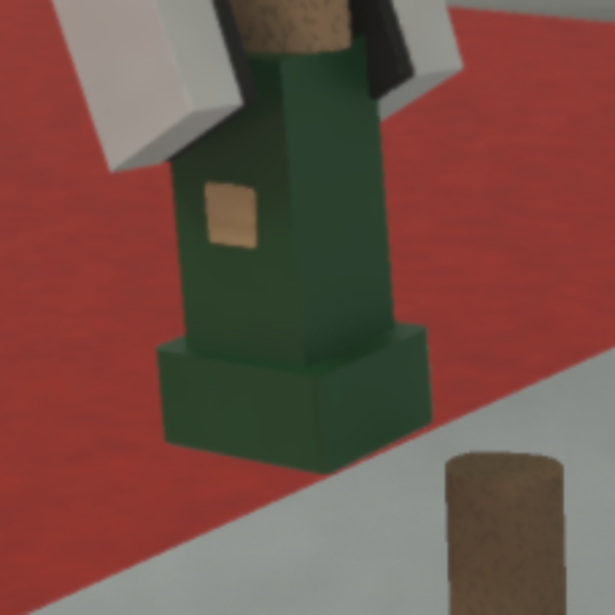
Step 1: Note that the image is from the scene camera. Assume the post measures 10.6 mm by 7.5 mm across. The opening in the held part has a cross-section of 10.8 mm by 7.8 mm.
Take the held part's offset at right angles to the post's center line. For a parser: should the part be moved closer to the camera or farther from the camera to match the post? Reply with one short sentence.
It should be moved closer to the camera.

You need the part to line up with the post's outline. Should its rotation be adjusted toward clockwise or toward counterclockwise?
It should be adjusted toward counterclockwise.

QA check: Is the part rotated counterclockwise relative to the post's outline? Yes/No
No

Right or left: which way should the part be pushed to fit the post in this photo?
It should be pushed to the right.

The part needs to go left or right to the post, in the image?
Right

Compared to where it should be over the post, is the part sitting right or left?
left

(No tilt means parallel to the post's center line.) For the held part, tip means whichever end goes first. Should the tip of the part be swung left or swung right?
It should be swung left.

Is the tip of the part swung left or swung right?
It's swung right.

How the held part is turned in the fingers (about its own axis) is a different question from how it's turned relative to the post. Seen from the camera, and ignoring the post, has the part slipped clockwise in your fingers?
No

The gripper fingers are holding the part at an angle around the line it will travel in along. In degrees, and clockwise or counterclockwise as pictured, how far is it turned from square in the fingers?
18 degrees, counterclockwise

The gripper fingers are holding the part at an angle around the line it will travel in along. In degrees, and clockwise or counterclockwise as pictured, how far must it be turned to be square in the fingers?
18 degrees, clockwise
